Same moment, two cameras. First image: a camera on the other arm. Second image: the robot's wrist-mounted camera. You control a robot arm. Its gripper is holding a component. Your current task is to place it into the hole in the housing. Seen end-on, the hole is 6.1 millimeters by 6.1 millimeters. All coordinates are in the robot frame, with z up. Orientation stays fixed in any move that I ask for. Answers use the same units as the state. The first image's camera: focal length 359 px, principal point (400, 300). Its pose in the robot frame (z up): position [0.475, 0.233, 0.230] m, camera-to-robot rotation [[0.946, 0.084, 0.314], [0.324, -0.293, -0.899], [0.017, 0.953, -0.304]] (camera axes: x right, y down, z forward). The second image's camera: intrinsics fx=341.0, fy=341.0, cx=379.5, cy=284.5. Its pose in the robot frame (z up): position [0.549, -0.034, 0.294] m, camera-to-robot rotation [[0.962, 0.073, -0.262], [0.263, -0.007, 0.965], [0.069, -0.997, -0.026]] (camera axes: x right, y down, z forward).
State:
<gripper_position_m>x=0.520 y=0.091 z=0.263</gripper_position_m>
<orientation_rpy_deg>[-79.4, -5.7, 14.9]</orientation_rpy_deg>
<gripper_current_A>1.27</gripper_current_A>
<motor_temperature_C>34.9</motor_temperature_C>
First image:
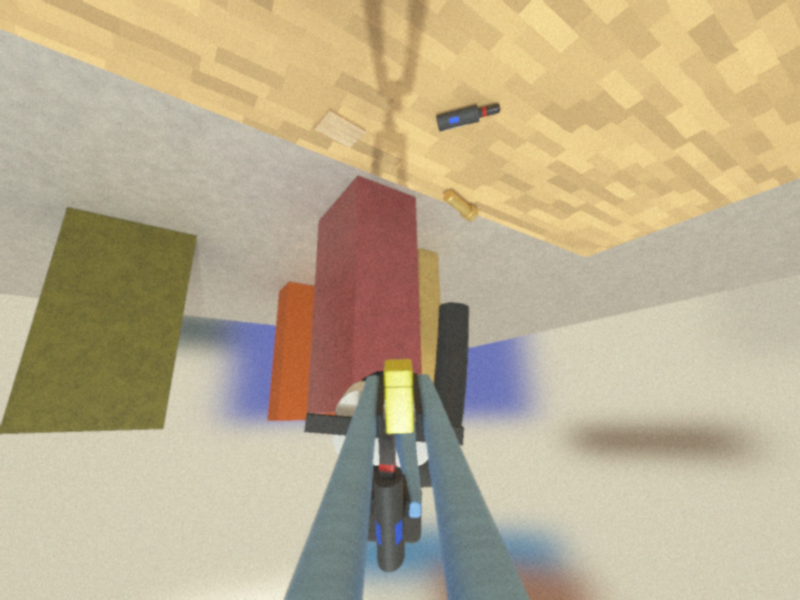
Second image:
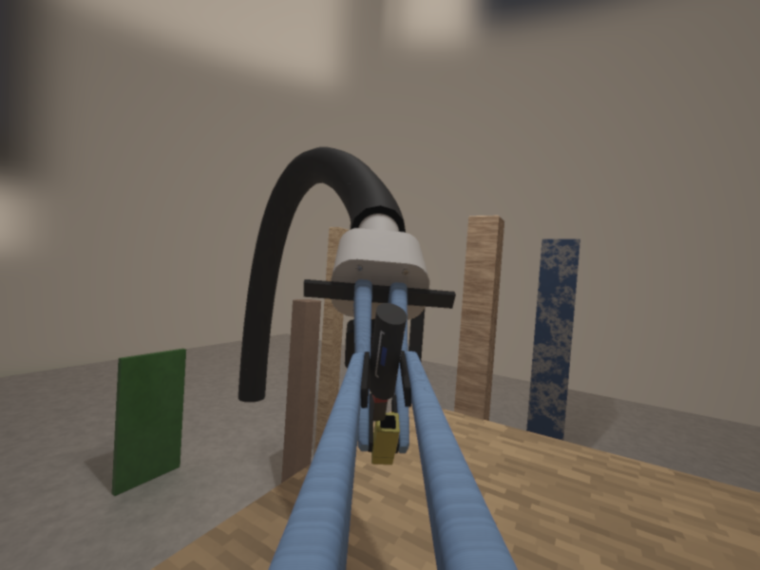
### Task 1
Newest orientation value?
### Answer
[-79.4, -5.7, 14.9]
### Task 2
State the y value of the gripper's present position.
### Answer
0.091
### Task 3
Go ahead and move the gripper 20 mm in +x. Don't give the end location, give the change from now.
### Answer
x=0.020 y=0.000 z=0.000
